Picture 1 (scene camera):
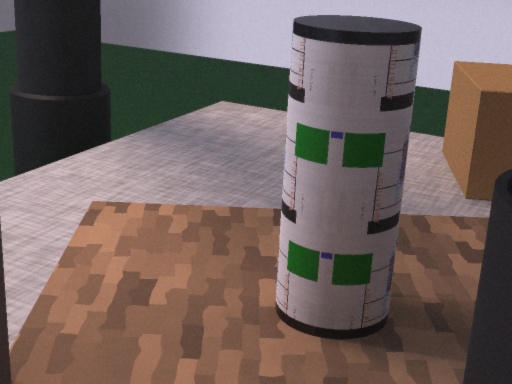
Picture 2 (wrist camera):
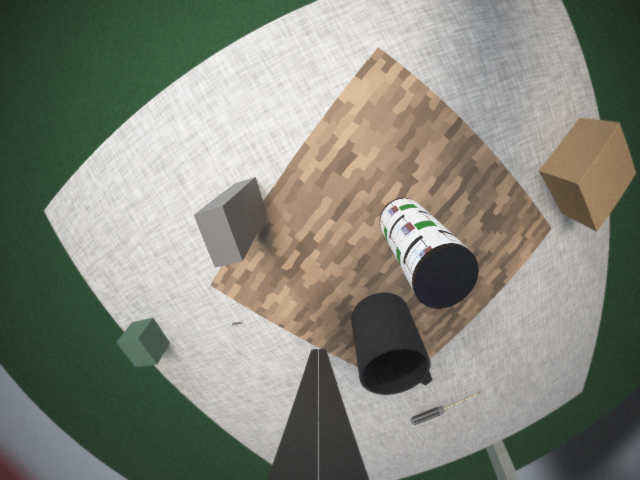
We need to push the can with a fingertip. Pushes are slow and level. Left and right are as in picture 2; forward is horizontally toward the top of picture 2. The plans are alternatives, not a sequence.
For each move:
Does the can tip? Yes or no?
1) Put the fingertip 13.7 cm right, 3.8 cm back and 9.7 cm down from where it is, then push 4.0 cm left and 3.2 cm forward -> Yes
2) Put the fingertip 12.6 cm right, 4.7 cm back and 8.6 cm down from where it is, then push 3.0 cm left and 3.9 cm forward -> Yes
